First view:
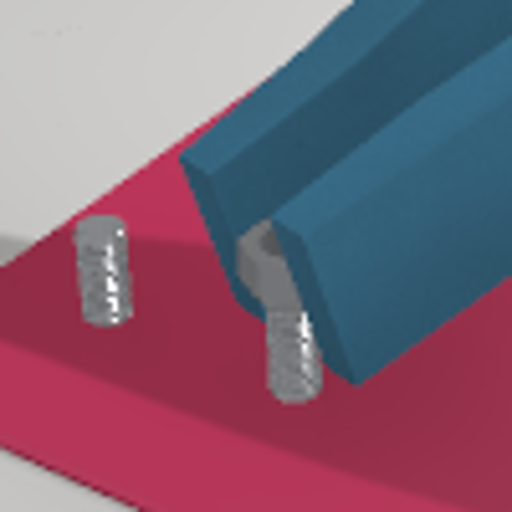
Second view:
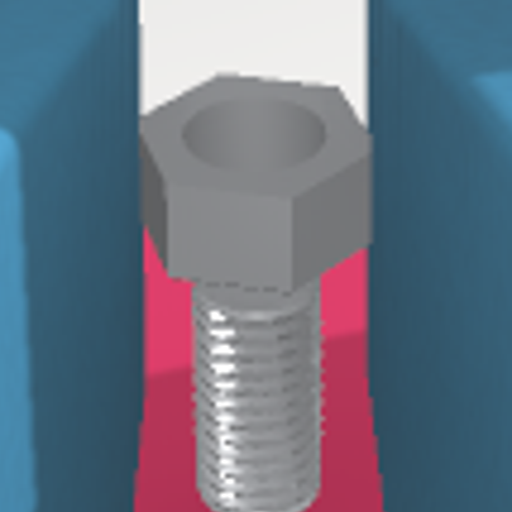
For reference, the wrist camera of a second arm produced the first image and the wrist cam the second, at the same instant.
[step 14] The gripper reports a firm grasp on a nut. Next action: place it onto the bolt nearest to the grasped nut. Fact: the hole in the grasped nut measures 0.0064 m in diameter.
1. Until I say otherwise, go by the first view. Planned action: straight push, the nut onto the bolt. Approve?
Yes. It's lined up and straight, so slide it straight on.
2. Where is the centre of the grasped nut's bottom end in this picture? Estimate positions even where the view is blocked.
[290, 281]
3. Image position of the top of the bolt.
[292, 300]
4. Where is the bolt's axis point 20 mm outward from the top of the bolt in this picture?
[285, 141]
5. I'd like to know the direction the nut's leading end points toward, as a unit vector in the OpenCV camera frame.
[0.01, 0.86, 0.51]
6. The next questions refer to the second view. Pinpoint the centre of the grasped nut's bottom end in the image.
[255, 230]
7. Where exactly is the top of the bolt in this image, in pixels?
[256, 278]
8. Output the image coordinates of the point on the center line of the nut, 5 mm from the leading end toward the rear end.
[254, 135]
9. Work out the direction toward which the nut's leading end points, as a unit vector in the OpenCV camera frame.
[0.00, 0.88, 0.47]
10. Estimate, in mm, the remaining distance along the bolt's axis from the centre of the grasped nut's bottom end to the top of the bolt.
2.5 mm
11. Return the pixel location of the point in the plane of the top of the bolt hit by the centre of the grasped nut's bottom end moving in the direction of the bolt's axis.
[256, 277]
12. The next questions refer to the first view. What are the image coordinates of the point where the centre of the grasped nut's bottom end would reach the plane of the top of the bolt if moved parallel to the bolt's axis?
[291, 300]
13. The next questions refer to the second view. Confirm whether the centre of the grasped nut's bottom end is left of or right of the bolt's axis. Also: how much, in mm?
0.0 mm
